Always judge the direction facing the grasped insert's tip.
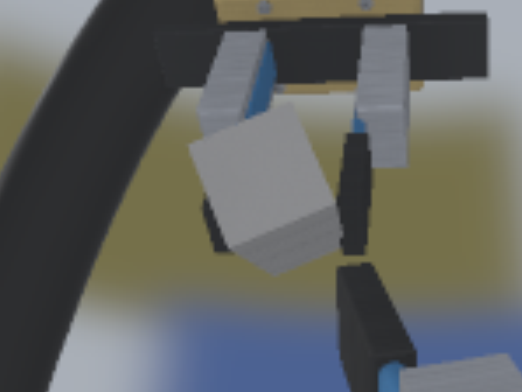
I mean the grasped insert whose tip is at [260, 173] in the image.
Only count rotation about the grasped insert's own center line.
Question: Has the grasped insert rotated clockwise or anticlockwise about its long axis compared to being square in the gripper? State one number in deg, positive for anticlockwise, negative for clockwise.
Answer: 24
